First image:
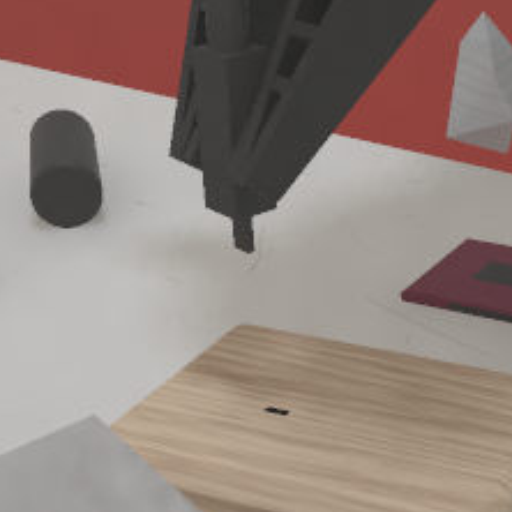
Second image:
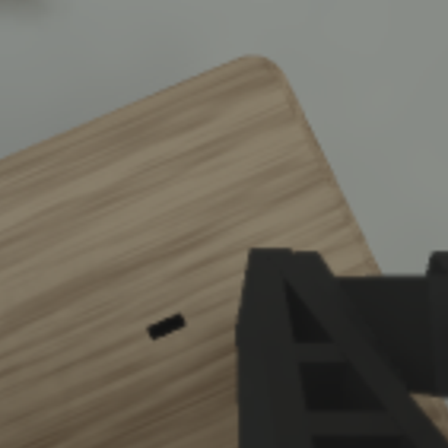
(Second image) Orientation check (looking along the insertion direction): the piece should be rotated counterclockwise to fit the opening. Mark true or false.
True
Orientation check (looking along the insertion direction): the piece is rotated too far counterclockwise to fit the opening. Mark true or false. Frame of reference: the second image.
False
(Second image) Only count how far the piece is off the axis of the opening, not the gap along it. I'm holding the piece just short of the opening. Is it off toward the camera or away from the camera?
It's off away from the camera.
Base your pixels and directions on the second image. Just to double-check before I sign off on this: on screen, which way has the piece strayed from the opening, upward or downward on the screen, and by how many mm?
Upward, 1.4 mm
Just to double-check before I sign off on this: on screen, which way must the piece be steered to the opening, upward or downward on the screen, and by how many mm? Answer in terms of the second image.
Downward, 1.4 mm
